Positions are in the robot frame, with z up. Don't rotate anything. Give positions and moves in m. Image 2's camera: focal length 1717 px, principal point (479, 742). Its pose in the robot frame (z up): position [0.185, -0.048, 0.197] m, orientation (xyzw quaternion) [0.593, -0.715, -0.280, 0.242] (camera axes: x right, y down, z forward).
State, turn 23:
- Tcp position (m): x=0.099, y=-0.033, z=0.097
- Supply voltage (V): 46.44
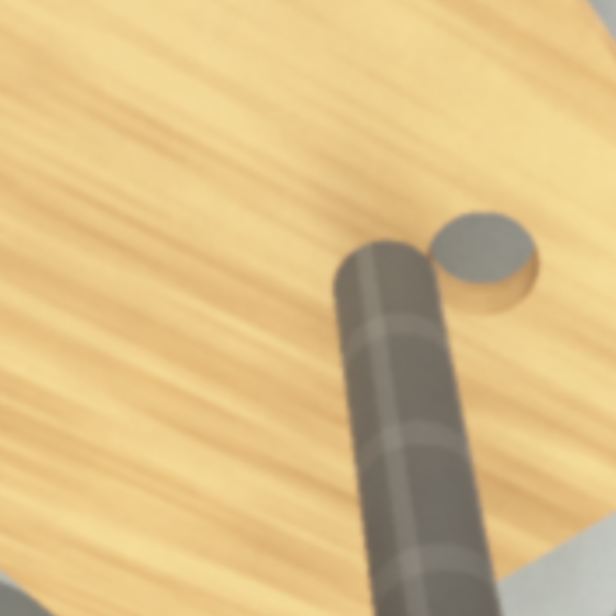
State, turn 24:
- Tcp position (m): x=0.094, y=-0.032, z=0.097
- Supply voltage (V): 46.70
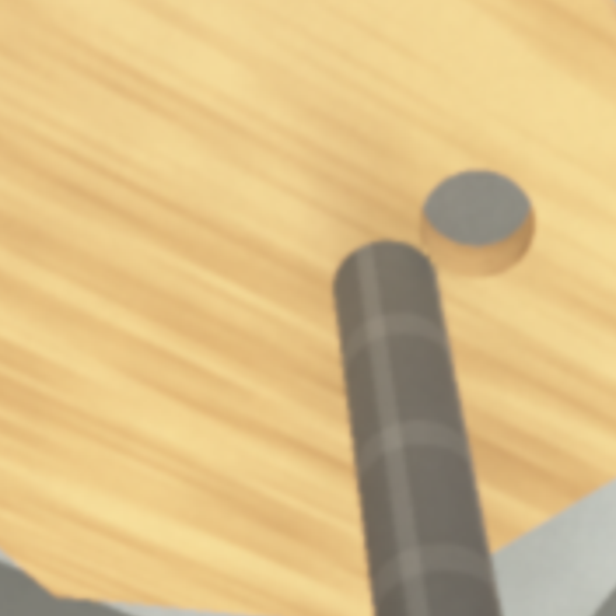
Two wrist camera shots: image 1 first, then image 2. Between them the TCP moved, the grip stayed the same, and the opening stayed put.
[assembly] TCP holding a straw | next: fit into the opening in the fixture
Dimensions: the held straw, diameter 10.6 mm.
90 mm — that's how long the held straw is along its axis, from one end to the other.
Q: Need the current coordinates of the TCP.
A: x=0.094, y=-0.032, z=0.097
